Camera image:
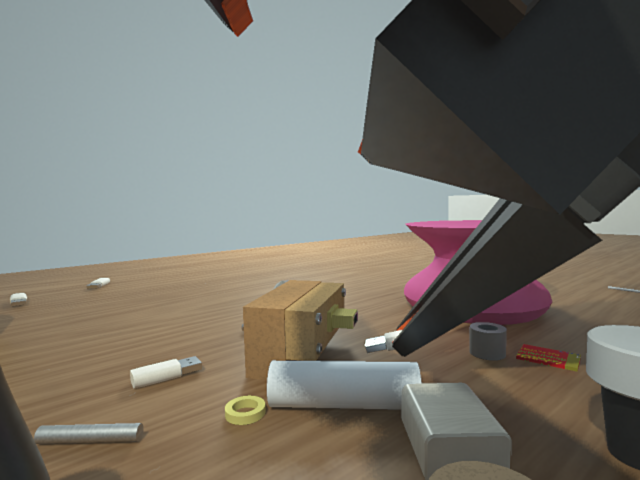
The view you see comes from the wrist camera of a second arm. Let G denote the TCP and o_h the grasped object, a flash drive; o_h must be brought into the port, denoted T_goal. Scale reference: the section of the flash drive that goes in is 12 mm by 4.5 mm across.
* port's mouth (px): (355, 318)
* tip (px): (366, 346)
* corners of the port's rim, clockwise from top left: (357, 312), (357, 319), (353, 326), (353, 317)
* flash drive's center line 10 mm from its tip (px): (382, 343)
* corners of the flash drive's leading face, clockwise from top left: (365, 339), (367, 346), (366, 353), (365, 346)
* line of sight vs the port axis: 80°
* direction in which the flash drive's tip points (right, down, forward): [-0.95, 0.25, 0.18]
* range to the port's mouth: 24.4 cm
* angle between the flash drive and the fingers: 32°
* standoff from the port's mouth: 8 mm
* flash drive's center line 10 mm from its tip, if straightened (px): (383, 347)
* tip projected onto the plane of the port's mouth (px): (353, 345)

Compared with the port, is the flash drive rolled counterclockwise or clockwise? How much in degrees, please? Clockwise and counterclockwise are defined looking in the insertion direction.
0°

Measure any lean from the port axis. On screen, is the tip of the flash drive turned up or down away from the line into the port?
down

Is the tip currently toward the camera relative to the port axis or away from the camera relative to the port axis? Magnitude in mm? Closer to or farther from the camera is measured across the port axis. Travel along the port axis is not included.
Hard to tell from this view: somewhere between 12 mm toward and 3 mm away. I'd look again from closer, or from another side.

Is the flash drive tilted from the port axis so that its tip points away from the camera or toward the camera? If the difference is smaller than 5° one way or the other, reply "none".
none
